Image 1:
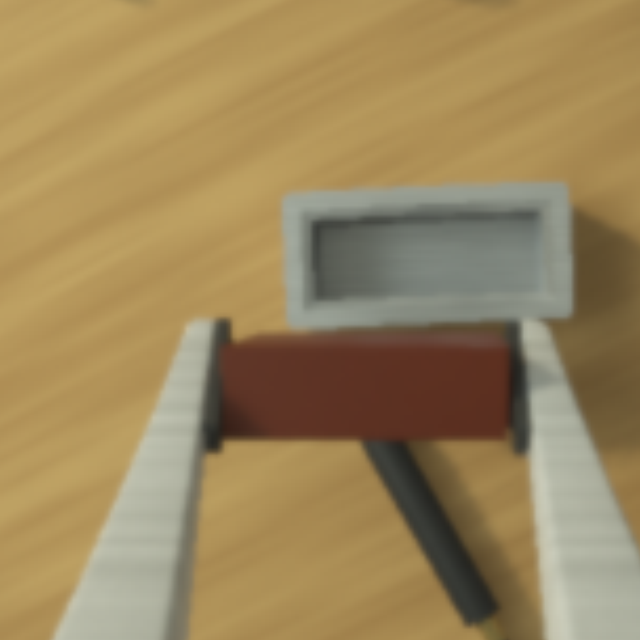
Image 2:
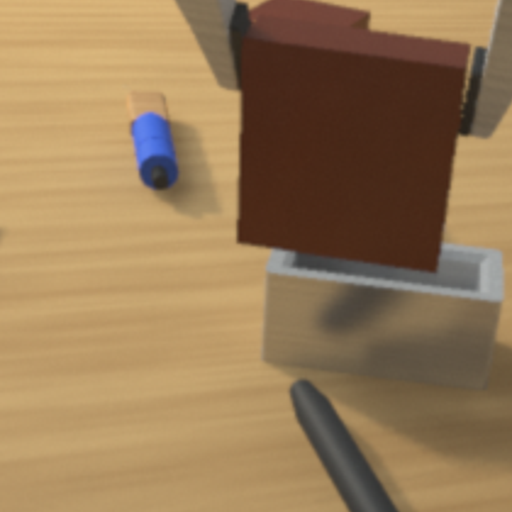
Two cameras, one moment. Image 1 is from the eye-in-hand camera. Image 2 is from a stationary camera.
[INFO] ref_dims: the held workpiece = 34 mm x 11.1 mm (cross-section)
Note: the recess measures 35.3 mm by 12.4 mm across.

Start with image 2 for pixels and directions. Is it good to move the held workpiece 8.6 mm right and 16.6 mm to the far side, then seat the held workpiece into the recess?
No. Swing the held workpiece's top 2° to the far side, pivoting on its bottom. Roll it 3° counterclockwise, as seen from its top. Then make that move, and guide it straight in.
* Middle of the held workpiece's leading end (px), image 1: [377, 371]
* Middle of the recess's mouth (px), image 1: [427, 254]
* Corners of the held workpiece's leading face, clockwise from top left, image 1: [259, 332], [496, 333], [495, 410], [260, 410]
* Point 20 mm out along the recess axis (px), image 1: [426, 246]
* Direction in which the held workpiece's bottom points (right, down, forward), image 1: [-0.02, -0.15, 0.99]
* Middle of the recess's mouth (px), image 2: [387, 260]
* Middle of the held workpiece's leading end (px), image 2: [341, 243]
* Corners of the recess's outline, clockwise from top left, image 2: [299, 234], [481, 257], [480, 288], [290, 264]
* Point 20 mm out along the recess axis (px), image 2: [399, 162]
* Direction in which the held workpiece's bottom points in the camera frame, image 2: [-0.09, 0.83, 0.55]
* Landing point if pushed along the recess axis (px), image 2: [336, 299]
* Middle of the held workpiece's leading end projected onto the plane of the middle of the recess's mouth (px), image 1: [380, 369]

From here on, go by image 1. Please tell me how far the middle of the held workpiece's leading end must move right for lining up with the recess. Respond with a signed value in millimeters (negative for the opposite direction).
7.1

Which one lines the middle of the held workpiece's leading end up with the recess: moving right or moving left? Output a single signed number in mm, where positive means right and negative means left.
7.1

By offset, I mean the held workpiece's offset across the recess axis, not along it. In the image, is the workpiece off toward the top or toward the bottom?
Bottom

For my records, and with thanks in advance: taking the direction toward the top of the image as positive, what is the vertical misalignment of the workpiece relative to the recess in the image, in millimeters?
-17.3 mm
